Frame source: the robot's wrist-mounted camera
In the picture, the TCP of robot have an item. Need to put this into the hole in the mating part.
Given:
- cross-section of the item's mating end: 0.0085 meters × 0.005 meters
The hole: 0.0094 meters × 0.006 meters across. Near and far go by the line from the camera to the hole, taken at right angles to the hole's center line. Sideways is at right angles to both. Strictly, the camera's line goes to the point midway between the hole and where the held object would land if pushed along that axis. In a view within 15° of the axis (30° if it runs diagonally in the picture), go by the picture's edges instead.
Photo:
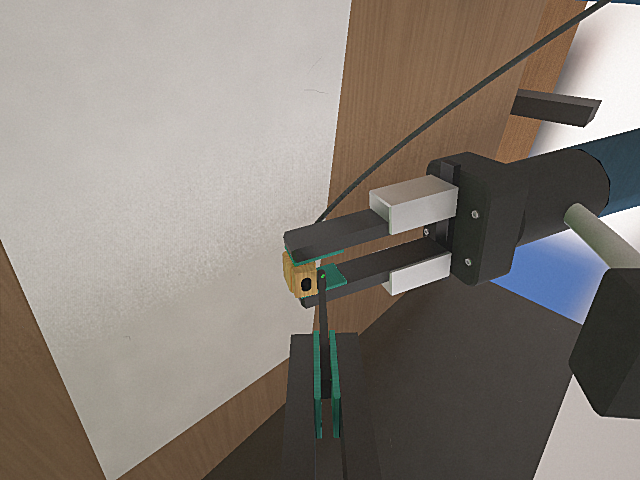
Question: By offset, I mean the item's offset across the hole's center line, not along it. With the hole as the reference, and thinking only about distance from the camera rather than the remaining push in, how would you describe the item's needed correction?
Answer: Further from the camera
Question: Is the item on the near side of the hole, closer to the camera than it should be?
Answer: Yes
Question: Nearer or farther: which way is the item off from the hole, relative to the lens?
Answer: Nearer
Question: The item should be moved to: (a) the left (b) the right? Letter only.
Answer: a
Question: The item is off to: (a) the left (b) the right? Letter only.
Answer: b
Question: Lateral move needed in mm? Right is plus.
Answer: -10 mm
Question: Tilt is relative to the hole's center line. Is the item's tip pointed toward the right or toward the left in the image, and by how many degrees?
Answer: Toward the right, 16°
